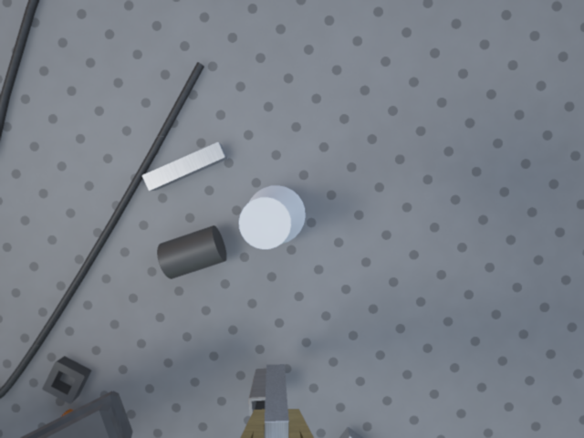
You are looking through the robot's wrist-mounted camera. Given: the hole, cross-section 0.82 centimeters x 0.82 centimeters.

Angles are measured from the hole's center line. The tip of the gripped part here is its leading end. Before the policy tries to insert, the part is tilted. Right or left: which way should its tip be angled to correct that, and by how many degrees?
Right, 4 degrees
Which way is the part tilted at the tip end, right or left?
Left
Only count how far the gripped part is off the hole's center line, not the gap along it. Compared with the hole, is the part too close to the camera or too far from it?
Too close
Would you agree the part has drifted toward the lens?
Yes
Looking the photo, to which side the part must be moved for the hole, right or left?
Left
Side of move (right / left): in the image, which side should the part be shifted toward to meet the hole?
Left
